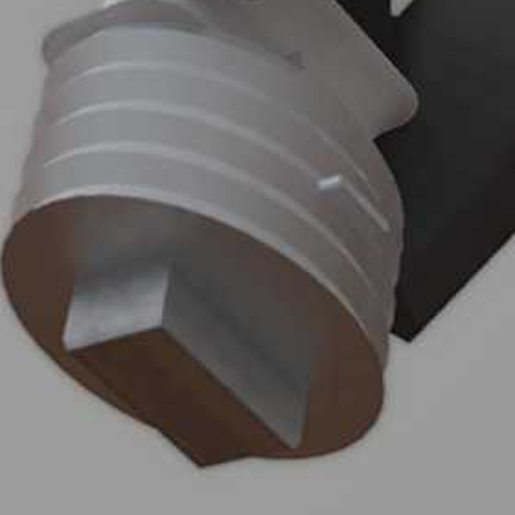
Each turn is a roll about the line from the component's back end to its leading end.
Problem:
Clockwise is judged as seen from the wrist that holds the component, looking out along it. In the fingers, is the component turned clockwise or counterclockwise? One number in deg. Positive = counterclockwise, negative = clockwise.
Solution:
-16
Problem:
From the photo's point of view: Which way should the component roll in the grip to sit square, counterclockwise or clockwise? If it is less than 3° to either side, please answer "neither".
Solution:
clockwise
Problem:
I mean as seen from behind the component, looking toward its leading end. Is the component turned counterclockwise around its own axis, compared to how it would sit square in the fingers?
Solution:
no
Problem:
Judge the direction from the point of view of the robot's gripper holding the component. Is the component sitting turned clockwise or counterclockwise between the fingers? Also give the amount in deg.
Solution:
16° clockwise
